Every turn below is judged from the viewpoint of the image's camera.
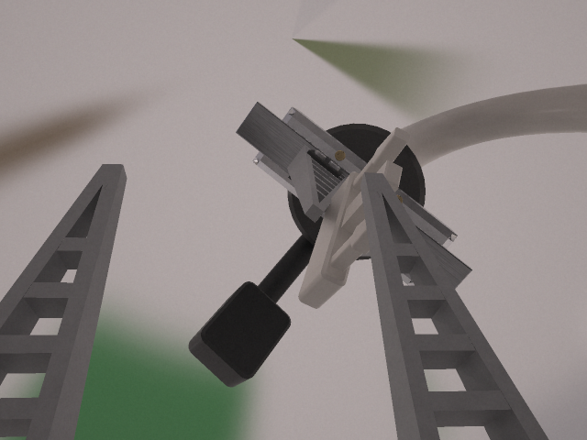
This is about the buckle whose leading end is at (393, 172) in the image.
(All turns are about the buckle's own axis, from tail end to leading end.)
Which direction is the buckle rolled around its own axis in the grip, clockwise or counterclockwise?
Counterclockwise
